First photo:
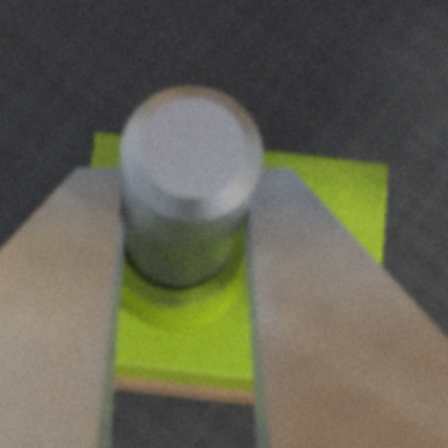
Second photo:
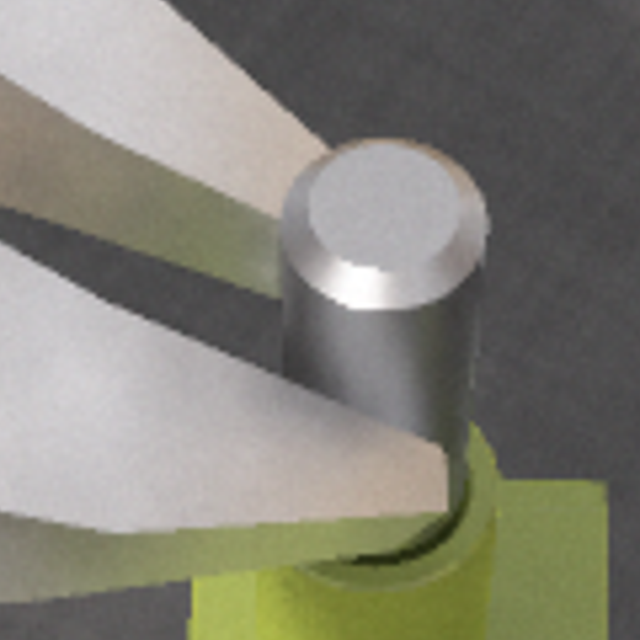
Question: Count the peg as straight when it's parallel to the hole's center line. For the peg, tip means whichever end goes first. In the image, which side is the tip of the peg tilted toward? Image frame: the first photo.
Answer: Left
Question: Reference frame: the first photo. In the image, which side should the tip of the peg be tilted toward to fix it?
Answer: Right
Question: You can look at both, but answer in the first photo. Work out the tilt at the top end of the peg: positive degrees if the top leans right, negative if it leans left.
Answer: +2.1°
